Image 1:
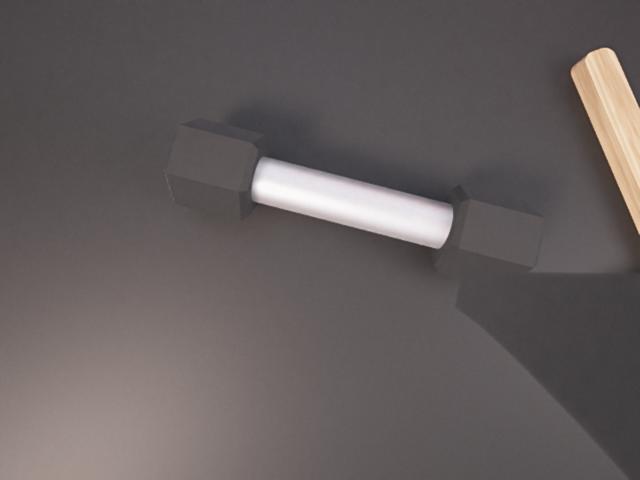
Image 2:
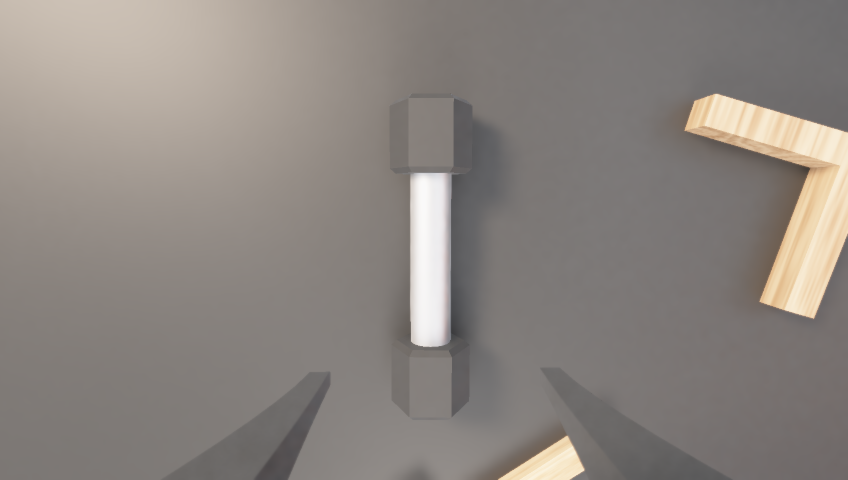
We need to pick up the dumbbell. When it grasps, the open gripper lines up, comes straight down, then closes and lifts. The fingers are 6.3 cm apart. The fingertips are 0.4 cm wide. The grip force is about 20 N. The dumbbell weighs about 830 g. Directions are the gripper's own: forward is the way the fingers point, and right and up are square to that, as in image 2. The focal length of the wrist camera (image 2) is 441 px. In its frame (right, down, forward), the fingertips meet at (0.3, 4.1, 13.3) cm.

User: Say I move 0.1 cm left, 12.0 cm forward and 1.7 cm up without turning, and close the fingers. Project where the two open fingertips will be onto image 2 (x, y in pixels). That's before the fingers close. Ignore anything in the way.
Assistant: (375, 260) and (485, 258)

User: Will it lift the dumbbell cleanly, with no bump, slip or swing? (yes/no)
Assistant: no
